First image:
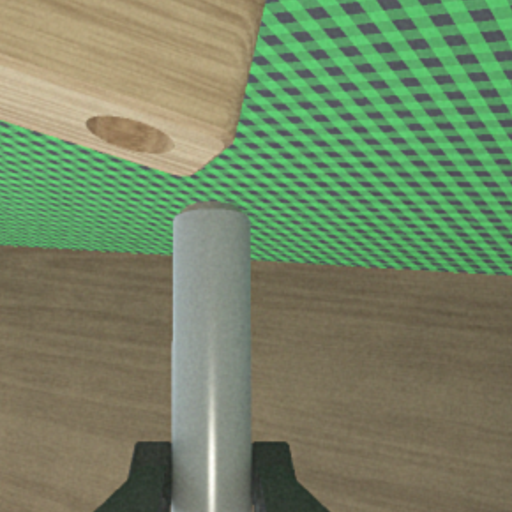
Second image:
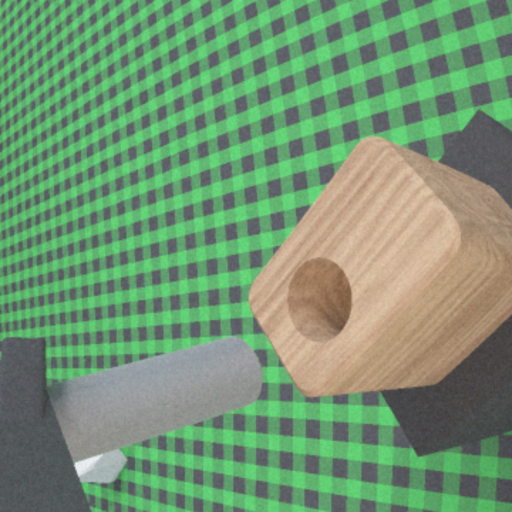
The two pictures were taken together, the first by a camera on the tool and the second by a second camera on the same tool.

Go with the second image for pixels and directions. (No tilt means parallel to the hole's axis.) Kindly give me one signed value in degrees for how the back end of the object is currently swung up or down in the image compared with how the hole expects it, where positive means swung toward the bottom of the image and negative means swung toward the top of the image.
+11°
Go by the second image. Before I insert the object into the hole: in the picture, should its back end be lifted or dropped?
Lifted
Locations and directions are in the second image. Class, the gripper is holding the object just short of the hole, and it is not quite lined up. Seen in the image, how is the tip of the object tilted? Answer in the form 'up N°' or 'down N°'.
up 11°
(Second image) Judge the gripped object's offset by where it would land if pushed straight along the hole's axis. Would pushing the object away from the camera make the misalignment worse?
Yes
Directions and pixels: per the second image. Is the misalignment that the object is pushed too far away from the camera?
Yes
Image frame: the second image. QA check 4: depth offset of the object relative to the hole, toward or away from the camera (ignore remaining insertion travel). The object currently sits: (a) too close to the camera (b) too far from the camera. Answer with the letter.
b
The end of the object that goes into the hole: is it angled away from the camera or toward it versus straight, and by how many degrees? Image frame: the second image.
Toward the camera, 5°
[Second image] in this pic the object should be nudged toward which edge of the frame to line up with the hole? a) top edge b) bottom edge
a
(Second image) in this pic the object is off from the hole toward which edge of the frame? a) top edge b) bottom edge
b
